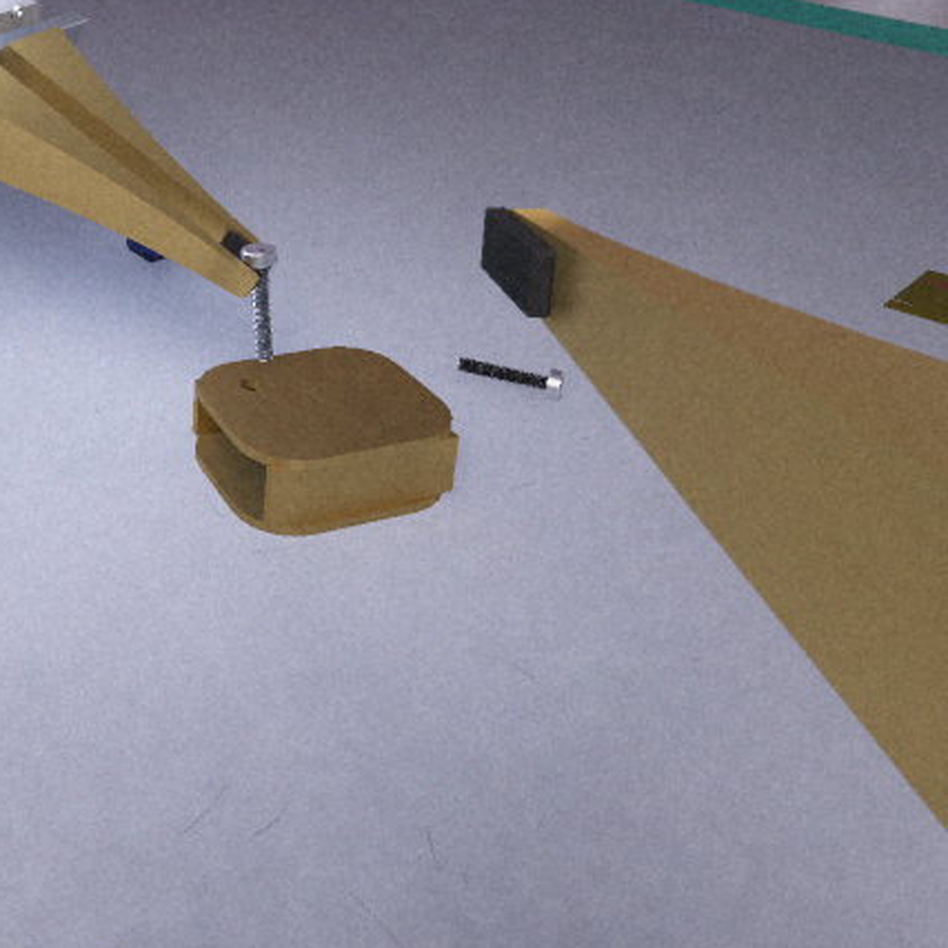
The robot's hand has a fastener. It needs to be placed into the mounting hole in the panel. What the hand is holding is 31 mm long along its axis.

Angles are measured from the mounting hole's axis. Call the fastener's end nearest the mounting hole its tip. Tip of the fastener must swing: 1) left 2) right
1

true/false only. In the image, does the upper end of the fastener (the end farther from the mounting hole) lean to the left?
true
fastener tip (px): (264, 357)
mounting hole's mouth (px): (250, 384)
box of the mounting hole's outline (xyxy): [239, 379, 262, 390]
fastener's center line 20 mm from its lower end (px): (260, 288)
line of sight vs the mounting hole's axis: 61°
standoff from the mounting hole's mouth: 9.0 mm
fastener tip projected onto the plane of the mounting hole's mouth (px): (262, 387)
